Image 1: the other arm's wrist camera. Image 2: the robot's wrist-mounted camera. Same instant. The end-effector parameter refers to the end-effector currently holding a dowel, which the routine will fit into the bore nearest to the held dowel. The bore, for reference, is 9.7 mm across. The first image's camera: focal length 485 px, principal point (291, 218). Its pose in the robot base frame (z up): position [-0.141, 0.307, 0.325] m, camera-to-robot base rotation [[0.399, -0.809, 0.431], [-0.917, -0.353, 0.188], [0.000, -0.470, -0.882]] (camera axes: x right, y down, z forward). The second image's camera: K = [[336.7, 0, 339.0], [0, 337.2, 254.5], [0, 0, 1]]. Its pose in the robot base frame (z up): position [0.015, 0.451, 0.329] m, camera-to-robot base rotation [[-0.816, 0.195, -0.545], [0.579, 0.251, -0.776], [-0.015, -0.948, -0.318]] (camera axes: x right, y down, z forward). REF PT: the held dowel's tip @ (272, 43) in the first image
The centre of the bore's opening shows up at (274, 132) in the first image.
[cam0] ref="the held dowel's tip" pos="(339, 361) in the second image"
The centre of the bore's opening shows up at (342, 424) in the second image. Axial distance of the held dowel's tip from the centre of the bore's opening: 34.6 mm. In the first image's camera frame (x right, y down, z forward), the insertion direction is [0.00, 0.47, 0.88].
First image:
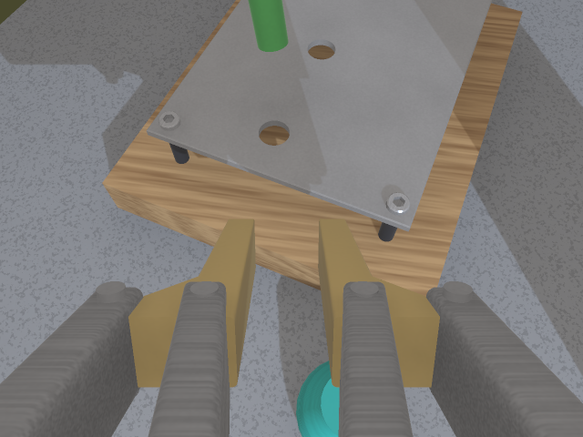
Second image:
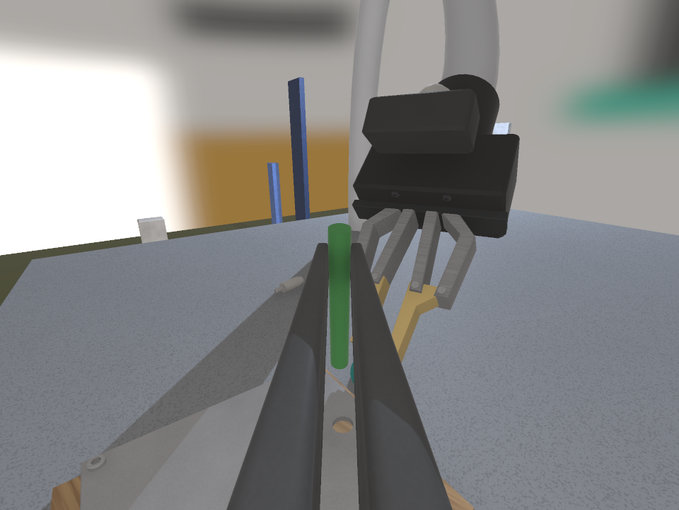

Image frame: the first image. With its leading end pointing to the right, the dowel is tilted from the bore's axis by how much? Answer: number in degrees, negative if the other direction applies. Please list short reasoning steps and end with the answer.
Leading end at (272, 43)
10 mm back along its center line: (265, 4)
If it were straight, that would be at (271, 8)
The difference has a component of 5.4 px to the left
At about 4.32 px/mm, that's 5.4 / 4.32 = 1.2 mm
Its rear end leans asin(1.2 / 10) = 7° that way, so its leading end points to the right
=> 7

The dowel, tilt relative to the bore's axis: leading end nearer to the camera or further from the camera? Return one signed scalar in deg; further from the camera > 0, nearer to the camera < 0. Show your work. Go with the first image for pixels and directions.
If it were straight, the dowel would be seen about 48° from end-on
It's seen about 60° from end-on
Its rear end leans 60 - 48 = 12° further from the camera, so its leading end points nearer to the camera
=> -12

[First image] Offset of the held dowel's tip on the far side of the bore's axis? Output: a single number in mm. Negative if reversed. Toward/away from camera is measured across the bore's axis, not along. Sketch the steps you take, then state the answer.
The first image: leading end at (272, 43), bore at (274, 132)
The second image: leading end at (339, 361), bore at (342, 424)
Let g be the gap along the axis, d the offset away from the first image's camera, and s the offset to the right in the first image
s ≈ 0.8 mm
In the first image it looks 22.0 mm out along the axis: 0.62 g + 0.79 d = 22.0
In the second image it looks 24.1 mm out along the axis: 0.7 g - 0.63 d + 0.34 s = 24.1
Solving: g = 34.6 mm, d = 0.7 mm
=> 0.7

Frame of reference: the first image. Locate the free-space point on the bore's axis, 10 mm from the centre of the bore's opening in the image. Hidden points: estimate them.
(273, 111)

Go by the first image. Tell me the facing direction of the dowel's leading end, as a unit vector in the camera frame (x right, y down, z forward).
[0.13, 0.63, 0.76]

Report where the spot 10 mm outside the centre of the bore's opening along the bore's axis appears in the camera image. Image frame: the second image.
(342, 407)

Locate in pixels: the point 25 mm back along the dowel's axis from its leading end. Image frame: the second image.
(339, 318)

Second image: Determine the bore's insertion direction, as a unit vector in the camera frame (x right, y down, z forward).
[0.01, 0.95, 0.32]

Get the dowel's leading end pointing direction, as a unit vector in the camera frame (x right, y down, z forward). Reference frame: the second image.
[0.00, 0.84, 0.53]

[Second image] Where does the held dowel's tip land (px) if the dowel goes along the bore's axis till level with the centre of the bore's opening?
(340, 425)

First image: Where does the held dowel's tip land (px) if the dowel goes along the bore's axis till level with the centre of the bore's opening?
(276, 130)

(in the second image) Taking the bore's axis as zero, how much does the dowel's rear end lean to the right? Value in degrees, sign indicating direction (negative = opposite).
1
